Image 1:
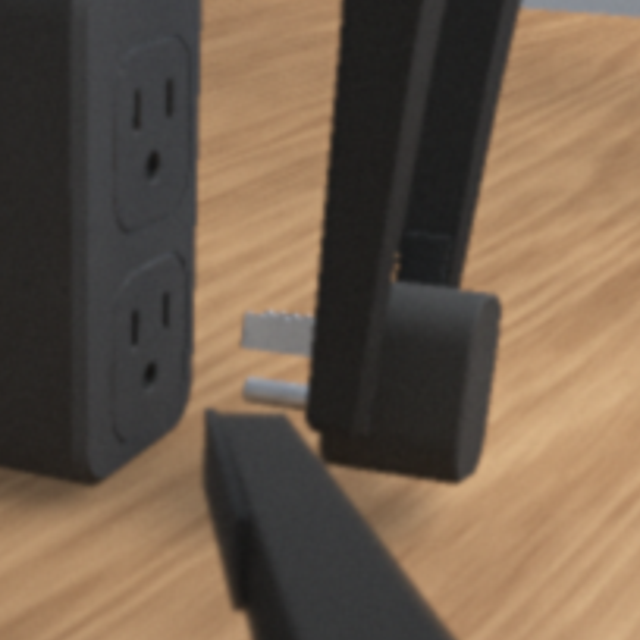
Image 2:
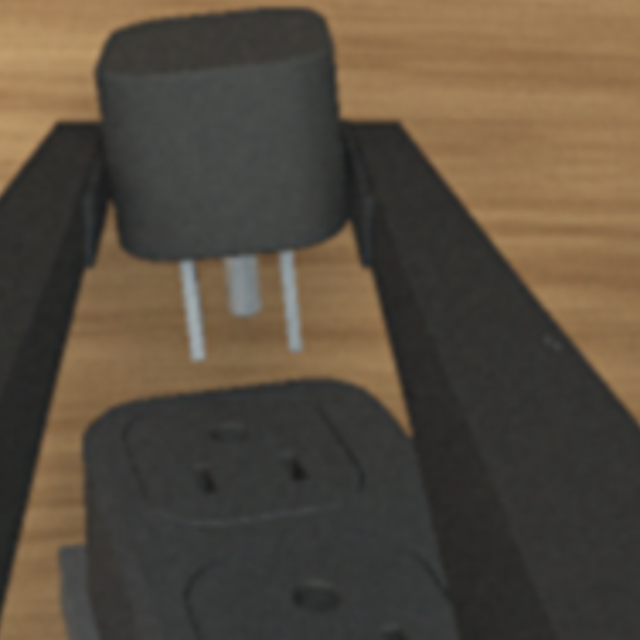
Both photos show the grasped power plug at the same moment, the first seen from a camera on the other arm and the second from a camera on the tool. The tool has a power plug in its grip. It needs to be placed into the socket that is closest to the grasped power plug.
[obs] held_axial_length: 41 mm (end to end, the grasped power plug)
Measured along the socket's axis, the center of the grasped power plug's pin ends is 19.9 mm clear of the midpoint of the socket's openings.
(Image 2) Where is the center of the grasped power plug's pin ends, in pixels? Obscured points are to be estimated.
[246, 329]
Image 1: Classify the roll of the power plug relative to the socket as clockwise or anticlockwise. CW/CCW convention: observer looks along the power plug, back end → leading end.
clockwise
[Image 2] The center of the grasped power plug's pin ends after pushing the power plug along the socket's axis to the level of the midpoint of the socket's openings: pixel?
[246, 458]
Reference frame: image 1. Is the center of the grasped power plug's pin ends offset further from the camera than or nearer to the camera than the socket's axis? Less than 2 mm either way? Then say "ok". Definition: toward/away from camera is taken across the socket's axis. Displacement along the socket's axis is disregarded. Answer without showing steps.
ok
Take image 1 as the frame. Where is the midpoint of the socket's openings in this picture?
[150, 347]
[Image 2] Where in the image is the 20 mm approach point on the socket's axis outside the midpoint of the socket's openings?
[240, 324]
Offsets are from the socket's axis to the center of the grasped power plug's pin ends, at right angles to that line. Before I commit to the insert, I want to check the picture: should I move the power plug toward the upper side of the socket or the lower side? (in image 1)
Move it toward the lower side in the picture.
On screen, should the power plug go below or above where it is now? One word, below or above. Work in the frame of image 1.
below
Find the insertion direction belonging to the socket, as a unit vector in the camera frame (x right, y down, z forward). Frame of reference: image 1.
[-0.87, -0.18, 0.46]
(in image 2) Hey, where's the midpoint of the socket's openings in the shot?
[240, 453]
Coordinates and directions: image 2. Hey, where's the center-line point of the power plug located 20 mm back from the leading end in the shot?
[231, 192]
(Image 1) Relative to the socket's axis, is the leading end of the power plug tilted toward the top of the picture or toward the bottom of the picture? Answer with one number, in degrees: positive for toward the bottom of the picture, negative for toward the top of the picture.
2
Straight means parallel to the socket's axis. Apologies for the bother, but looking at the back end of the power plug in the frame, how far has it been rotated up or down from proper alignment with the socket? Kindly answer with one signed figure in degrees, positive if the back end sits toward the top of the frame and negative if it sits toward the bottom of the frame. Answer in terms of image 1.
+2°
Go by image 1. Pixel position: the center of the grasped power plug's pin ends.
[249, 357]
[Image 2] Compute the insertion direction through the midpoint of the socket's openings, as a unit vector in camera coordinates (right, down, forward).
[0.00, 0.96, 0.29]
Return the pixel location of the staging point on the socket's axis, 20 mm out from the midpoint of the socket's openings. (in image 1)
[250, 364]
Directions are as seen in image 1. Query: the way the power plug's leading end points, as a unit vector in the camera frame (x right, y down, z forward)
[-0.92, -0.15, 0.36]
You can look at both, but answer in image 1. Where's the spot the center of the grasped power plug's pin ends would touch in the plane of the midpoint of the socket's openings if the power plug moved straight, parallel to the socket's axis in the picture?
[149, 340]
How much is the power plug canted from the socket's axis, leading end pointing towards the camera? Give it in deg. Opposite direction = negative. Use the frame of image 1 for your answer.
6
